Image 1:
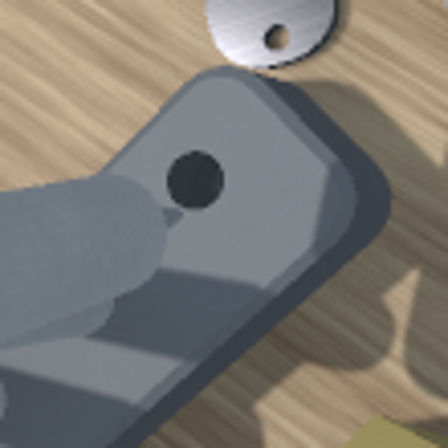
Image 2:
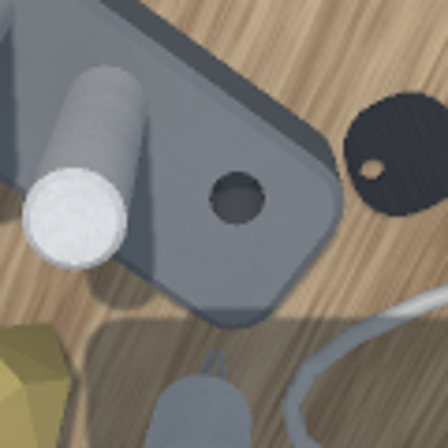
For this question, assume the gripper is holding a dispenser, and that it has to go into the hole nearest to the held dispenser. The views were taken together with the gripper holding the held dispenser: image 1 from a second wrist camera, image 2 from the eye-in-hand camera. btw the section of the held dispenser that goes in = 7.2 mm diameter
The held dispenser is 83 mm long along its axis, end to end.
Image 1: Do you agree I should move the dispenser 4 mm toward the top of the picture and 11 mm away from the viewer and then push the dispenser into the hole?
No. Swing the dispenser's rear end 5 degrees toward the top of the picture, pivoting on its leading end. Then make that move, and slide it straight in.
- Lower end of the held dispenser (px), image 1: (176, 214)
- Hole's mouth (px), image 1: (195, 180)
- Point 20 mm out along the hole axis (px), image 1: (143, 177)
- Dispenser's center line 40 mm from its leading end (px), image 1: (35, 255)
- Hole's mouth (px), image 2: (237, 198)
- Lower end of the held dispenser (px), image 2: (217, 351)
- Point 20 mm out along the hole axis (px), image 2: (238, 236)
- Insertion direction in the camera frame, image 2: [0.04, -0.40, 0.92]
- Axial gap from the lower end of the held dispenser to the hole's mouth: 37 mm
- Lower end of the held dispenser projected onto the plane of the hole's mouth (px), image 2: (218, 269)
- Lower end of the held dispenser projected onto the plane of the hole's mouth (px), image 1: (269, 214)
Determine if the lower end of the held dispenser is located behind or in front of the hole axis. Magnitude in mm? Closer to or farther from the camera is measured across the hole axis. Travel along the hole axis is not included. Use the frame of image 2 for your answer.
Behind, 11 mm
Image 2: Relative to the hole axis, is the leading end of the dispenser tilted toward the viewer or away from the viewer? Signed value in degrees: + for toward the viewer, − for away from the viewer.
3
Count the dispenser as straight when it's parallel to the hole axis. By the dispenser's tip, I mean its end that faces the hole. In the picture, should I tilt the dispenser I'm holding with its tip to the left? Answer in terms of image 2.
Yes
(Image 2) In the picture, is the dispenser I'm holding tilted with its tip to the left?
No
